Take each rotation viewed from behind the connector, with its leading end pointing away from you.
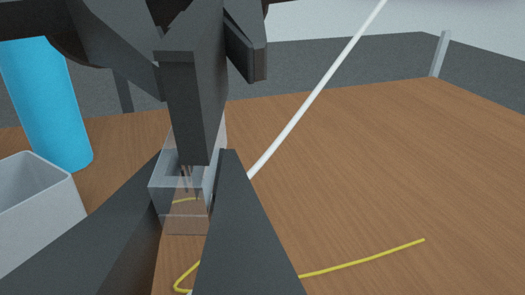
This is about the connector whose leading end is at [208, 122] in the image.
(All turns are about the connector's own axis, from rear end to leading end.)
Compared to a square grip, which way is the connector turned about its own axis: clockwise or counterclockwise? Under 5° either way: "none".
clockwise
